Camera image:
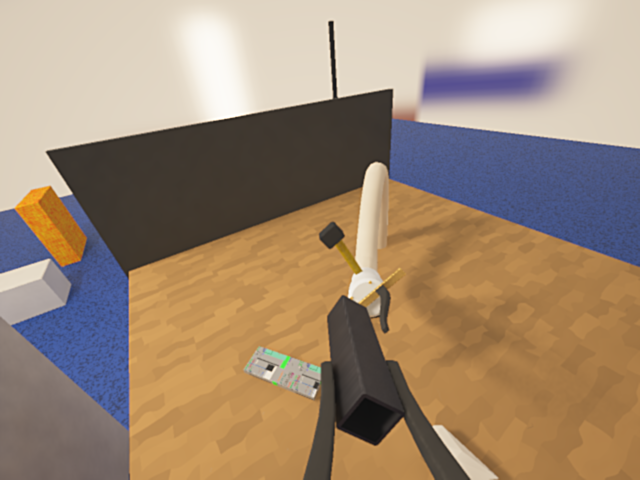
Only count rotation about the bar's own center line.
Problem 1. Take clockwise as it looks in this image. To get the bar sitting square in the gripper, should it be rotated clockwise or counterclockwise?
Counterclockwise
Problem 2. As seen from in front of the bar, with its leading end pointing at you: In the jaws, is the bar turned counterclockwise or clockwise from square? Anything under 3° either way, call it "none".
Counterclockwise
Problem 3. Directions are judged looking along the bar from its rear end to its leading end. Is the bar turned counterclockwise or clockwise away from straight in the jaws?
Clockwise
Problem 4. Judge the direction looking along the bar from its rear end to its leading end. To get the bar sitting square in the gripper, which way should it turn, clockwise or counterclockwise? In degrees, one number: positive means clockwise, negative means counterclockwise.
-31.8
